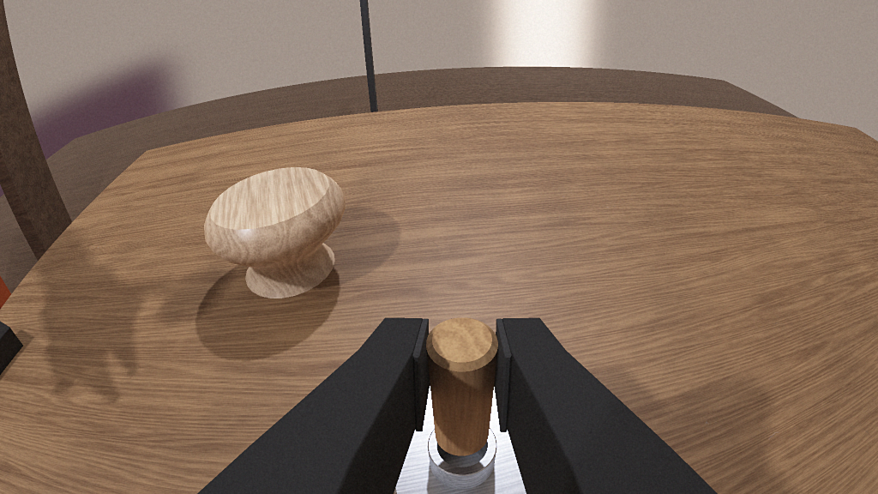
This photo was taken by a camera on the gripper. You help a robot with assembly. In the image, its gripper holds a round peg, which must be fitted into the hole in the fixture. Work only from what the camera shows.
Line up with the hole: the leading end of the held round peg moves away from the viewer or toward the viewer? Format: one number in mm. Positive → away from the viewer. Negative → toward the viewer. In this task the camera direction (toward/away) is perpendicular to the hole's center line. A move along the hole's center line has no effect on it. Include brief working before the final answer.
Tip at [461, 434], hole at [462, 444]
Gap along the axis ≈ 10.8 mm
Pushed straight in, it lands at [461, 448]
Its miss has a component of 4.0 px toward the viewer
Scale that way ≈ 2.49 px/mm
Offset = 4.0 / 2.49 = 1.6 mm
Final answer: 1.6
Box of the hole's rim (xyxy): [436, 423, 487, 467]
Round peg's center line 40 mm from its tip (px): [462, 360]
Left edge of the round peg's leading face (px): [439, 434]
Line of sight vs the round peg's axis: 28°
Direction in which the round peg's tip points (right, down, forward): [0.04, 0.81, 0.59]
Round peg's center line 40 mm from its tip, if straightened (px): [462, 360]
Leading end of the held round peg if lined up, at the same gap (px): [462, 430]
